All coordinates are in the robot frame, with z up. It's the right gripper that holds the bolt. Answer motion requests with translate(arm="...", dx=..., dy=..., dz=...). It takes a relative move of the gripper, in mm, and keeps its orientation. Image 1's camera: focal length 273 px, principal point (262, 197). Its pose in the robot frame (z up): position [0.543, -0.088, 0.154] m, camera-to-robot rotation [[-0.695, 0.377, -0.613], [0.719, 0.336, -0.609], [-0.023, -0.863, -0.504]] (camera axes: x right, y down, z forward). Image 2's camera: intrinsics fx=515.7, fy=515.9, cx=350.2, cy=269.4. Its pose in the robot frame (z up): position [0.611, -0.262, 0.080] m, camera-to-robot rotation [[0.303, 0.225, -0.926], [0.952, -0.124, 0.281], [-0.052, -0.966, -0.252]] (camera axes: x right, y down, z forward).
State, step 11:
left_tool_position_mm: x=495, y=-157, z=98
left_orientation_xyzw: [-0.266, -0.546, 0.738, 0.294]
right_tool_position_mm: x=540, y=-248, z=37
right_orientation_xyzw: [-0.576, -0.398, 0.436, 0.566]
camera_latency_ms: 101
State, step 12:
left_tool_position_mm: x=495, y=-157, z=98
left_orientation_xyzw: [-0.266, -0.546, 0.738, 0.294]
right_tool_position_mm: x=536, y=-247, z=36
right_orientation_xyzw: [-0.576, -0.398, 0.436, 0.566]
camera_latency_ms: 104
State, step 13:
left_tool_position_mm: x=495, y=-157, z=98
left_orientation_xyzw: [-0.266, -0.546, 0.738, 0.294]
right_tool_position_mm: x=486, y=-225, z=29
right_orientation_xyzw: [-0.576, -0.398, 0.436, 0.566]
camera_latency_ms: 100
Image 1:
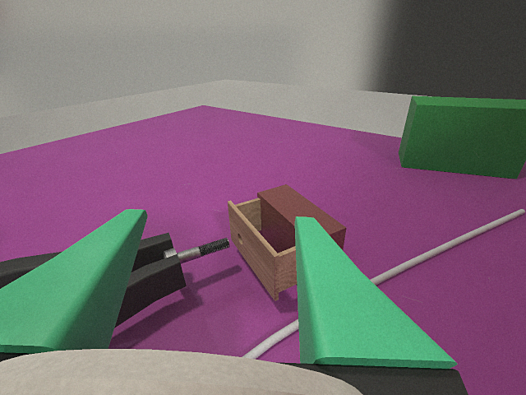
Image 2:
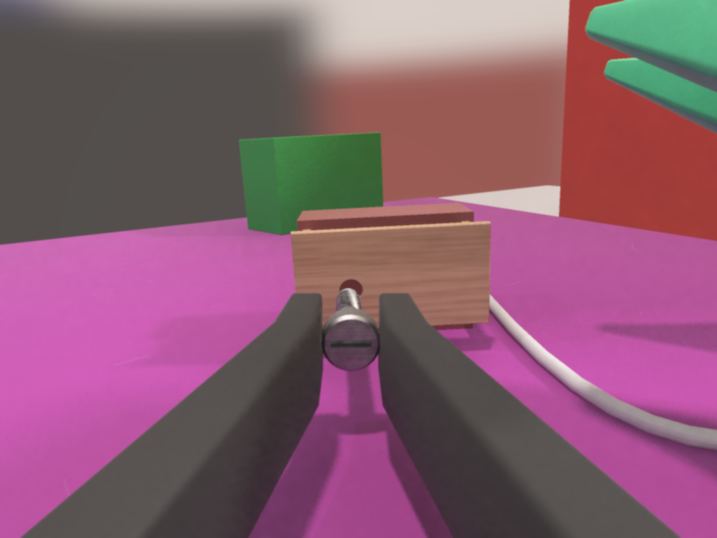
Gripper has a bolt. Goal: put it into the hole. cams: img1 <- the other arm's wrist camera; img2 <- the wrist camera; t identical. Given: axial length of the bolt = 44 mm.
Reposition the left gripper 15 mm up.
translate(arm="left", dx=0, dy=0, dz=15)
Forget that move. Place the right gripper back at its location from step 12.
translate(arm="right", dx=50, dy=-22, dz=7)
